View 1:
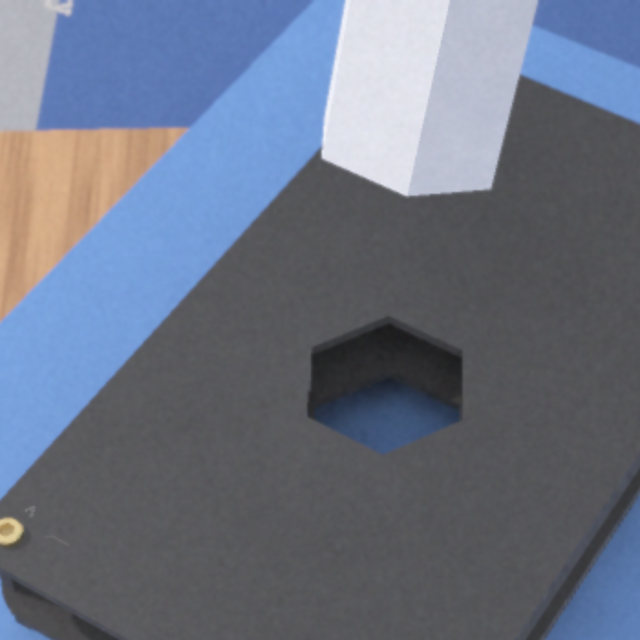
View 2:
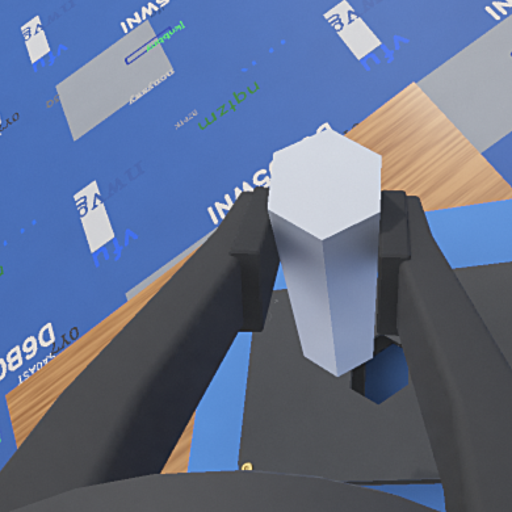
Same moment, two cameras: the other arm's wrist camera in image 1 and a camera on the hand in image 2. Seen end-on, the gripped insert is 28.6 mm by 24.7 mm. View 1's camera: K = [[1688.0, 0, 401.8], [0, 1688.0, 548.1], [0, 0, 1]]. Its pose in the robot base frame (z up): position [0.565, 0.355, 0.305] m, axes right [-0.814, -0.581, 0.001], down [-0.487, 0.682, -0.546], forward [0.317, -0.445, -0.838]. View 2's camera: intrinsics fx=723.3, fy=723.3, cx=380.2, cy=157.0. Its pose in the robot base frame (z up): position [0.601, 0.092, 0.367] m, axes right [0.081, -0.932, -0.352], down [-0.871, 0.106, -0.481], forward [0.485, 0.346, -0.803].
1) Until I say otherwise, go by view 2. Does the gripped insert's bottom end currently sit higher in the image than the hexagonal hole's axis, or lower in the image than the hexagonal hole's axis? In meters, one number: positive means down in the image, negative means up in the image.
0.0017
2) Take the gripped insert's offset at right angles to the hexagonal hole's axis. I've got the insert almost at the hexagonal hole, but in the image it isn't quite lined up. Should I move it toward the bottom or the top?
top
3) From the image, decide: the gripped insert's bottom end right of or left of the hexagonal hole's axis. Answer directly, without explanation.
Right
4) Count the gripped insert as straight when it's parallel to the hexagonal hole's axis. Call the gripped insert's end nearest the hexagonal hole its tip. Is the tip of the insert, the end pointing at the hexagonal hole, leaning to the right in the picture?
No
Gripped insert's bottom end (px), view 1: (406, 152)
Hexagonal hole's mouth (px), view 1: (385, 383)
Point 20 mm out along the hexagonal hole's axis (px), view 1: (384, 305)
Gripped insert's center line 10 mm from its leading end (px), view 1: (420, 88)
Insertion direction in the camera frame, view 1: [0.00, 0.55, 0.84]
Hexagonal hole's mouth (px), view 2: (379, 368)
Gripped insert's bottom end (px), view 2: (339, 337)
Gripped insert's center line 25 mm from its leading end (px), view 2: (337, 315)
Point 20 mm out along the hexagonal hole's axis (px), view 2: (361, 355)
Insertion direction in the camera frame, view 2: [0.35, 0.48, 0.80]
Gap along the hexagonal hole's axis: 0.0510 m
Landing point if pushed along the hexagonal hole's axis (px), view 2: (387, 371)
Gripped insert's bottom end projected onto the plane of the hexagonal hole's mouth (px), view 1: (405, 372)
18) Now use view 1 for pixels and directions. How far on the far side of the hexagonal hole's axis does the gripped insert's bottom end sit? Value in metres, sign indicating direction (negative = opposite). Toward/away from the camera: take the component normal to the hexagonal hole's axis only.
0.0024
